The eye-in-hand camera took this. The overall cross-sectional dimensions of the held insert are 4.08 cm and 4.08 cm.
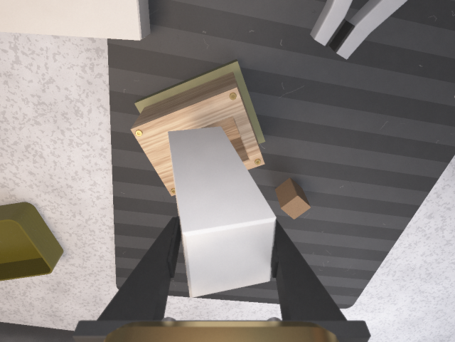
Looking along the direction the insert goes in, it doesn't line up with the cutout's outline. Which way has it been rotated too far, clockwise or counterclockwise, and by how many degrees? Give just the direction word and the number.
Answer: clockwise 21
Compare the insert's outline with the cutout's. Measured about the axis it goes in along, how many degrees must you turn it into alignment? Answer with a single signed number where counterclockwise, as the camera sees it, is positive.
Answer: +21 degrees
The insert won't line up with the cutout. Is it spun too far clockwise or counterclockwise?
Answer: It's spun 21° too far clockwise.
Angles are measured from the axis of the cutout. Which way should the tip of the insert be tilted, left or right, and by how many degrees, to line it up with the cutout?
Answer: Right, 11 degrees
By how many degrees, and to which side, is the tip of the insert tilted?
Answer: 11° to the left
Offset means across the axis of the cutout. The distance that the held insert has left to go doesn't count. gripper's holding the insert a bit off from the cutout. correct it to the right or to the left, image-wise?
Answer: to the right
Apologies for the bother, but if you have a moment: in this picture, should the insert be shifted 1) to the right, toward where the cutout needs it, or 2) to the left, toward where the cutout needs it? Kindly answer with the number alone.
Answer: 1
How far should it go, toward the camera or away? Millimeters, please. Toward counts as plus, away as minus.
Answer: -11.3 mm
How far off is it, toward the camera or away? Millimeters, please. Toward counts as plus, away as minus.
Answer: +11.3 mm
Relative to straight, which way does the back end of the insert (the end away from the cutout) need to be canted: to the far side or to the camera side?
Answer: Far side
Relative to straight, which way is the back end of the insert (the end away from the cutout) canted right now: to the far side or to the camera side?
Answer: Camera side
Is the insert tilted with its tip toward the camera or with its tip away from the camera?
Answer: It's tilted 3° with its tip away from the camera.
